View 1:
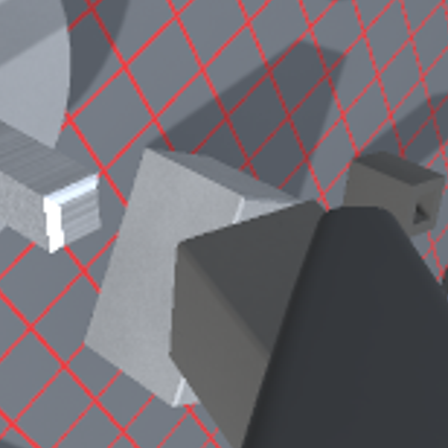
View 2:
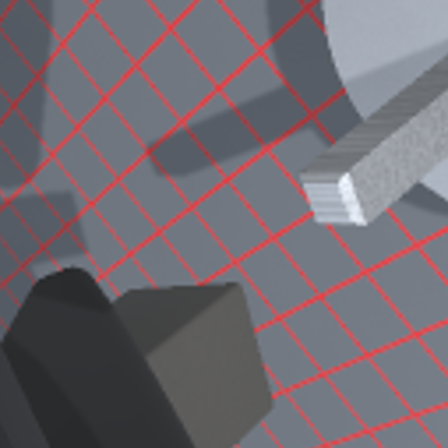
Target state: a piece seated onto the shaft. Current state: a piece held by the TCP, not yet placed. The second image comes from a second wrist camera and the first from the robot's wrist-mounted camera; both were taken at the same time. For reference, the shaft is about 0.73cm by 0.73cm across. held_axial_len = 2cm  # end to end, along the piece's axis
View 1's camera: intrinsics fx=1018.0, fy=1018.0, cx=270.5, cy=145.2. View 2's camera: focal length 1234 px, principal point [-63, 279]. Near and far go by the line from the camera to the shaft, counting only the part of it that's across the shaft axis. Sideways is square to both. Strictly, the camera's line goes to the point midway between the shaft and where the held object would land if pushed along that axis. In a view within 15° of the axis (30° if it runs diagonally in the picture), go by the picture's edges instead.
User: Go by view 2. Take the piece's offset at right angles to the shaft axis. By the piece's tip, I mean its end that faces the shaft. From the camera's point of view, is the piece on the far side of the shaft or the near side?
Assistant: The far side

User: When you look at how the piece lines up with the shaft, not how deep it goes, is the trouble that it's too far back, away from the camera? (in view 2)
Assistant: Yes

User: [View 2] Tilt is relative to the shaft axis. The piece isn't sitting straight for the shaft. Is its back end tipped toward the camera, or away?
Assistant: Toward

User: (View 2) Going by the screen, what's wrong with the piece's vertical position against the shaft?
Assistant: It's low

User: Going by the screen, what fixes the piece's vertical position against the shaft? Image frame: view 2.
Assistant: Bring it higher

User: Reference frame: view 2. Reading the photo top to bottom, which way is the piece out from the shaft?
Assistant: Toward the bottom
